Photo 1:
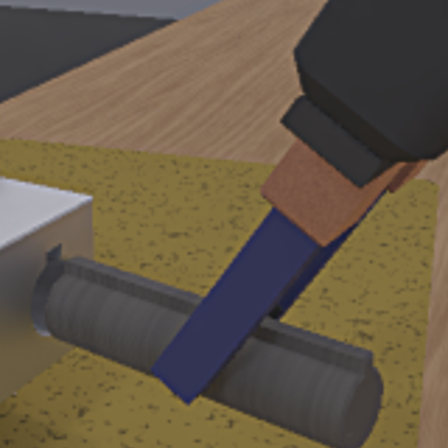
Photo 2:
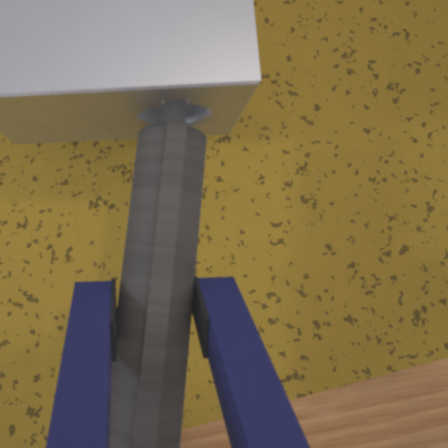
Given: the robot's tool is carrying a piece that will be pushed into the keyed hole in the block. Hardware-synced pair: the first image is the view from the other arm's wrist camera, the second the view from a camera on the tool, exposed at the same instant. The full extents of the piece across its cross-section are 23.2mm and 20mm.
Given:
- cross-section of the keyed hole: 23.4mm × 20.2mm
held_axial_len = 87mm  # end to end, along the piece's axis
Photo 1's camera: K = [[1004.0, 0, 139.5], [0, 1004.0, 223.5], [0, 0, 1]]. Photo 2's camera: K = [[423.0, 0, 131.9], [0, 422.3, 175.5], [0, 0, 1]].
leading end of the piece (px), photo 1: (68, 303)
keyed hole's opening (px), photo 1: (54, 296)
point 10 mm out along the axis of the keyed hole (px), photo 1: (86, 304)
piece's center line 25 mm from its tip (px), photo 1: (141, 329)
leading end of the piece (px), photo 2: (172, 133)
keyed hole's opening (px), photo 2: (173, 117)
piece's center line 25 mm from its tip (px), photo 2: (163, 218)
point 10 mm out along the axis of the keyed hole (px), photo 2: (175, 150)
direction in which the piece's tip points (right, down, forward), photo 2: [0.12, -0.97, 0.20]
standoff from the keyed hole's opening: 4.6 mm
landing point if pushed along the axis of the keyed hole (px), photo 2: (171, 118)
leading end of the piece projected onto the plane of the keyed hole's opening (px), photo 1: (54, 299)
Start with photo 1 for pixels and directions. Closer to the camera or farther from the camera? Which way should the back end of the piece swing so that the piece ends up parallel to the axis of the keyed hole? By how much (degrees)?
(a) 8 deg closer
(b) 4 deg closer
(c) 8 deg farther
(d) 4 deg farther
c
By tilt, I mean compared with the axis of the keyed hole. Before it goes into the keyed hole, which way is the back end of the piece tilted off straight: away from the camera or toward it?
The back end is tilted 8° toward the camera.
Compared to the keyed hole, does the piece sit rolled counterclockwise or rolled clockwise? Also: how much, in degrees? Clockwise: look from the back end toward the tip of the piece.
4 deg clockwise
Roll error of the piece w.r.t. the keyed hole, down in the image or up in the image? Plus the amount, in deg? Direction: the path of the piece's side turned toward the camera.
4 deg up
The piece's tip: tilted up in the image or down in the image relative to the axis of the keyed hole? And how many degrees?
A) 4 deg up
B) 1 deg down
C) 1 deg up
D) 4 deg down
A
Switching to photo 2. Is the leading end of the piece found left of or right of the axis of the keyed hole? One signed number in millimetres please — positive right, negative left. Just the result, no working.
-0.5
